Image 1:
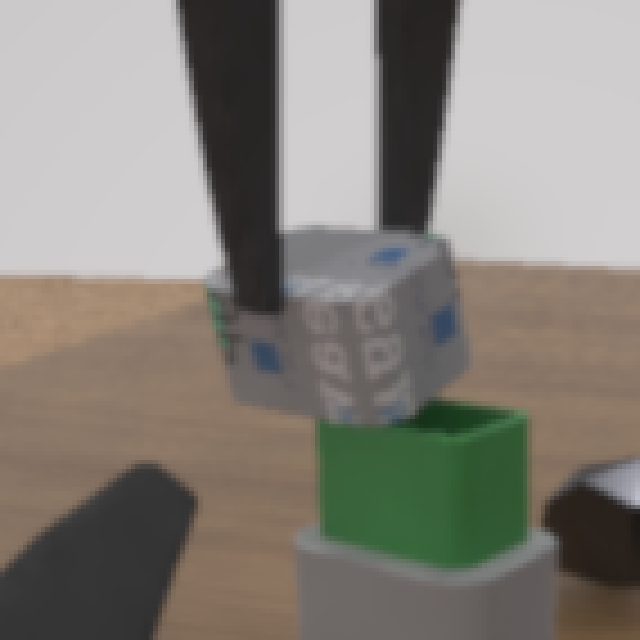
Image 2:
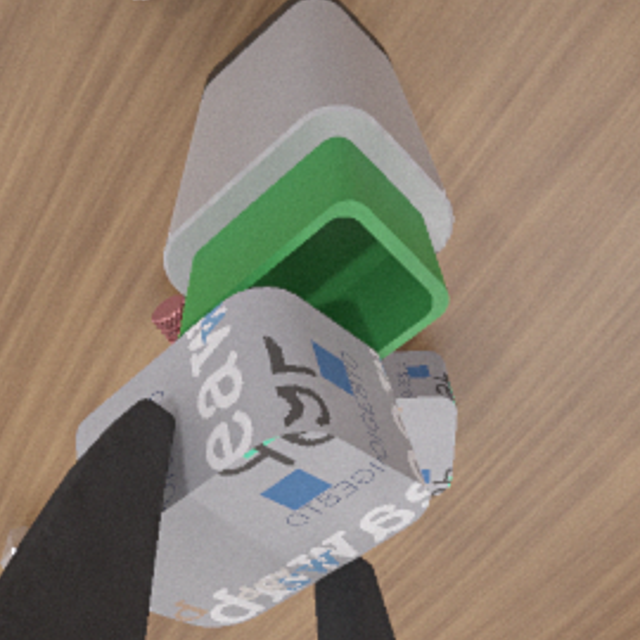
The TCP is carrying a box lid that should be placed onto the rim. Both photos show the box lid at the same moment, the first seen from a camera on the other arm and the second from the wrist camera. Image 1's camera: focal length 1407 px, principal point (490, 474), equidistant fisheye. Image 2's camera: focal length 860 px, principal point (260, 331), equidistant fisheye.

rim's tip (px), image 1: (421, 413)
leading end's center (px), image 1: (351, 379)
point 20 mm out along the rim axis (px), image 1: (419, 277)
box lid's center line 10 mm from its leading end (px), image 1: (337, 319)
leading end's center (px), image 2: (227, 404)
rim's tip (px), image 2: (312, 322)
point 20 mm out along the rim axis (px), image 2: (319, 437)
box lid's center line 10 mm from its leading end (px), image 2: (241, 473)
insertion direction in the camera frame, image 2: [0.02, -0.55, 0.83]
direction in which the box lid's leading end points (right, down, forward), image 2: [-0.17, -0.70, 0.70]
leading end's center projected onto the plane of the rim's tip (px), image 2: (229, 387)
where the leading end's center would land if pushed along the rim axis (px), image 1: (351, 400)
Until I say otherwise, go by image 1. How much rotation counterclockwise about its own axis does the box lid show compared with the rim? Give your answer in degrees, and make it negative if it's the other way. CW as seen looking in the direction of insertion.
0
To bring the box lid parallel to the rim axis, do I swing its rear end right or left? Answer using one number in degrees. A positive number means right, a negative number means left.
10
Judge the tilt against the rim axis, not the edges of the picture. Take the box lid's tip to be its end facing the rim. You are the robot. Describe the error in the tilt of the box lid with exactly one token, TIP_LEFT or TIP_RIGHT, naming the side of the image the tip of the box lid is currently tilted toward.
TIP_RIGHT
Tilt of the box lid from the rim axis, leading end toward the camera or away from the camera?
away
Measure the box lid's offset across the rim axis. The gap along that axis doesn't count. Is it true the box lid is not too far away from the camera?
No
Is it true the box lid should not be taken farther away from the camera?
Yes
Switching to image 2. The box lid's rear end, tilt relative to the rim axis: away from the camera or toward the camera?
away
